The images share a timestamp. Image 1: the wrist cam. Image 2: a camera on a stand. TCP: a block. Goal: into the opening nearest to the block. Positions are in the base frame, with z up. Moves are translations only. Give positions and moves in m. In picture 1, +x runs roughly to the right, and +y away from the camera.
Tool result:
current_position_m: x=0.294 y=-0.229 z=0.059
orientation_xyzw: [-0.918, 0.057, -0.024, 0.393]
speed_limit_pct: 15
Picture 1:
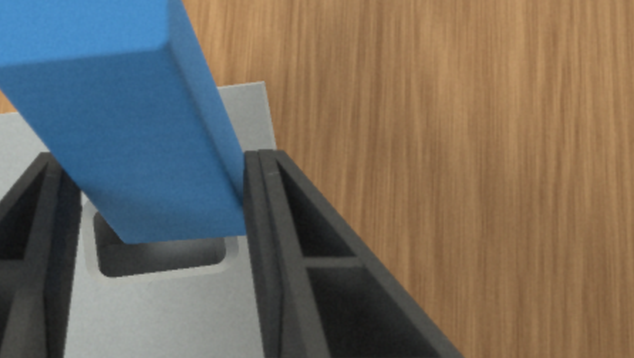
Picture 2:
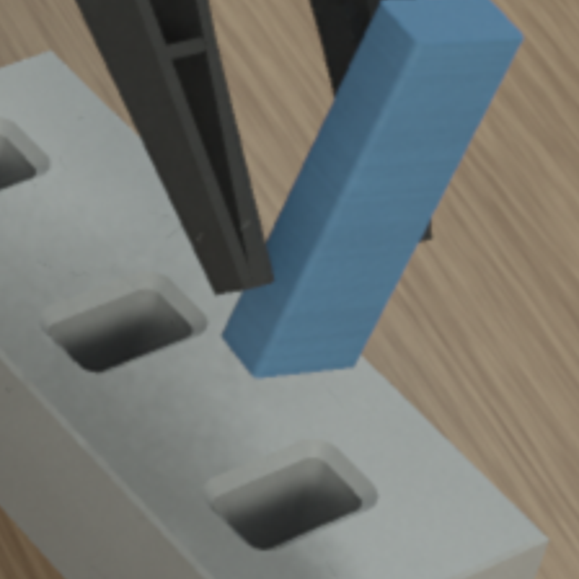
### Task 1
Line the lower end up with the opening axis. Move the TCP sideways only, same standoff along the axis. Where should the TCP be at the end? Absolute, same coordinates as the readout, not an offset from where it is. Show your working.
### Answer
Now at x=0.294 y=-0.229 z=0.059
Move by x=-0.003 y=0.005 z=0.000
x: 0.294 - 0.003 = 0.291
y: -0.229 + 0.005 = -0.224
z: 0.059 + 0.000 = 0.059
Answer: x=0.291 y=-0.224 z=0.059
